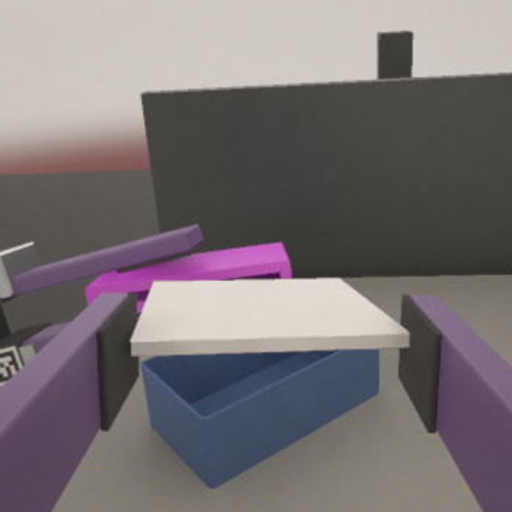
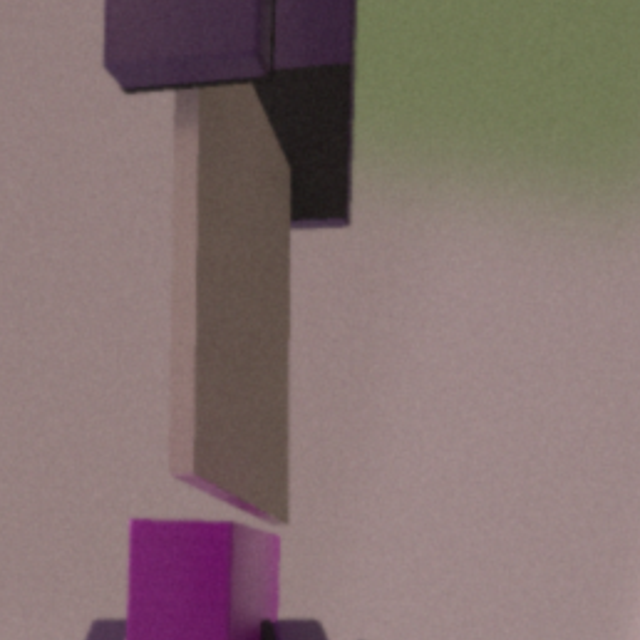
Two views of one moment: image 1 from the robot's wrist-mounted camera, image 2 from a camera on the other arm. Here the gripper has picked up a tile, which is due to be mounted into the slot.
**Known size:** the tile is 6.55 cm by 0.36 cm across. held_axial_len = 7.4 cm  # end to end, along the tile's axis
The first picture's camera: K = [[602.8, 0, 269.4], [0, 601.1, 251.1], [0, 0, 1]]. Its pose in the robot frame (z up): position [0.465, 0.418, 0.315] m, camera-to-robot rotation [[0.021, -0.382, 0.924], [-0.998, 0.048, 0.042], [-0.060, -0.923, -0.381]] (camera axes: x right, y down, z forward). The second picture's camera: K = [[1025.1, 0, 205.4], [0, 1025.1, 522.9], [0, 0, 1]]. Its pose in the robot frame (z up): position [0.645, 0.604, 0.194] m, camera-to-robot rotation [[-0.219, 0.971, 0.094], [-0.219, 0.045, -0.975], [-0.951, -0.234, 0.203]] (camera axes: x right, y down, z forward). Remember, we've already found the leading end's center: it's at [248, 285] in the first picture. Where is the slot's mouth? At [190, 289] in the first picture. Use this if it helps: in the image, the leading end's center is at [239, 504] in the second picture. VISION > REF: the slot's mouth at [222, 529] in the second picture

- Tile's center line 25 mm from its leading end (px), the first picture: [254, 300]
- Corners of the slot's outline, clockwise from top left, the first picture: [97, 297], [280, 272], [281, 282], [99, 307]
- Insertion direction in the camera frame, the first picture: [-0.05, -0.17, 0.98]
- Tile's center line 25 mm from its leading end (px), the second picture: [240, 358]
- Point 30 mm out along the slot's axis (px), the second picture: [228, 325]
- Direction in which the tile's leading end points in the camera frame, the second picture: [-0.01, 0.99, -0.11]
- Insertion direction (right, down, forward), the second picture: [-0.03, 1.00, -0.03]
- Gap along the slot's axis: 0.5 cm
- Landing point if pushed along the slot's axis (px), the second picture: [238, 532]
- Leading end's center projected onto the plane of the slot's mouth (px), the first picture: [248, 282]
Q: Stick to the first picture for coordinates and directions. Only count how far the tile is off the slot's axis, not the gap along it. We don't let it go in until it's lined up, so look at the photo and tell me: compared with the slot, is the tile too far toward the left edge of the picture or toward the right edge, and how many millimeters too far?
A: Toward the right edge, 21 mm
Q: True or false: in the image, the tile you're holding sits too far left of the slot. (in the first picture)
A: False
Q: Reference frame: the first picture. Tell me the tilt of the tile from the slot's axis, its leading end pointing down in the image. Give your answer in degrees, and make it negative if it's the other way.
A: 2
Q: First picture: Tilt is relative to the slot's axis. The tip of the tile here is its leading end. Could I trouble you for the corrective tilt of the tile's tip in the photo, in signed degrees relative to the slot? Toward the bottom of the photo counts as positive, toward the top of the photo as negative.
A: -2°
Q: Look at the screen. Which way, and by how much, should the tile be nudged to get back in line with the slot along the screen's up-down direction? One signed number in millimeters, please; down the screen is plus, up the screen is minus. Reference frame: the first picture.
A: +3 mm
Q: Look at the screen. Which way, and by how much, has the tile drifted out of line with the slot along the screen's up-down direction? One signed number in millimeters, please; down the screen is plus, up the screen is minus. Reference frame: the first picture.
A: -3 mm
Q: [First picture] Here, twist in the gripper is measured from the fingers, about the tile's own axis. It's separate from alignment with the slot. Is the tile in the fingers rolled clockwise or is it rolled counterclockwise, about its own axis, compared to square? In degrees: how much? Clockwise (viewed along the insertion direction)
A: 0 deg
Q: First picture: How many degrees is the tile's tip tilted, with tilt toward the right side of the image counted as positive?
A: -4°
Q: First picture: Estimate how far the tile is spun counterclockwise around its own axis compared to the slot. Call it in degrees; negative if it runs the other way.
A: -8
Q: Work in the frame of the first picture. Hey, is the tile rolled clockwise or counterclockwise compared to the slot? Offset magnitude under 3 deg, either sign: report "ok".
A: Clockwise
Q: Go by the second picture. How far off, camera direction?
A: 21 mm too far from the camera.
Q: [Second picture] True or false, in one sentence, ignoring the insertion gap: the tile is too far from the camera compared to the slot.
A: True, it is too far from the camera.
